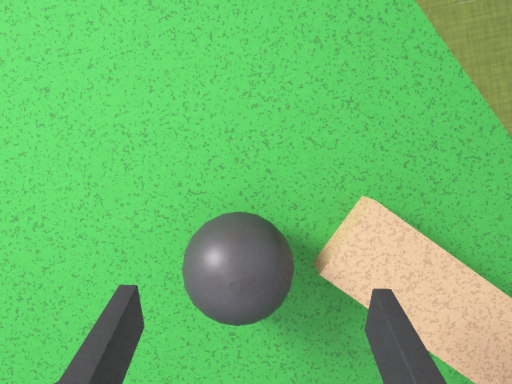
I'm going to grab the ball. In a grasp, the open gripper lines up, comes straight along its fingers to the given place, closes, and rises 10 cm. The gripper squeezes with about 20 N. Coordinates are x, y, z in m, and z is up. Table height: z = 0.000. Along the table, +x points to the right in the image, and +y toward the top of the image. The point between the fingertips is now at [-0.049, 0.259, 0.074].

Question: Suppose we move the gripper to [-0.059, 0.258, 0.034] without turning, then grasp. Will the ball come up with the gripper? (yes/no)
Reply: yes
